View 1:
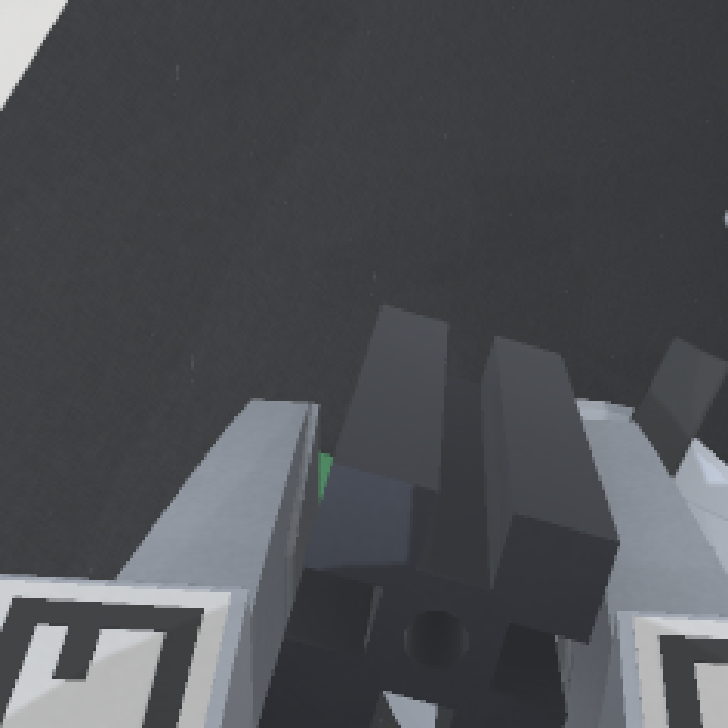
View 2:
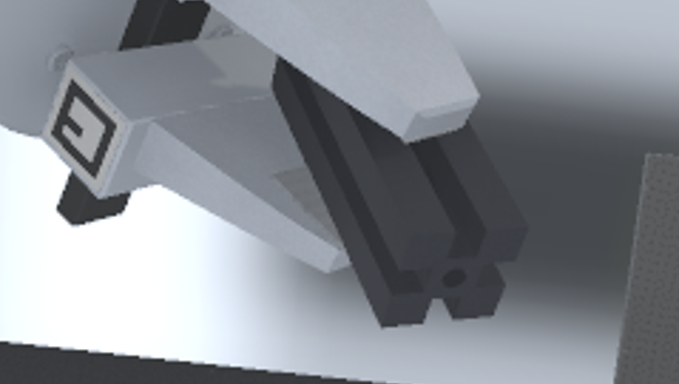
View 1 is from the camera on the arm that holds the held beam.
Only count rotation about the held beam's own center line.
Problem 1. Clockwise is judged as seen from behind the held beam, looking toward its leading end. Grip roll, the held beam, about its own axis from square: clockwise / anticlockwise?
Clockwise
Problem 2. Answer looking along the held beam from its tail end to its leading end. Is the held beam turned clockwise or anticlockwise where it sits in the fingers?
Clockwise
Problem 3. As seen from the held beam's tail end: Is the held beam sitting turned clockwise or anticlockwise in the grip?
Clockwise
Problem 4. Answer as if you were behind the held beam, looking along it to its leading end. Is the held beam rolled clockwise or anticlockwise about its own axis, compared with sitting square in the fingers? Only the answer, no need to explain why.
Clockwise
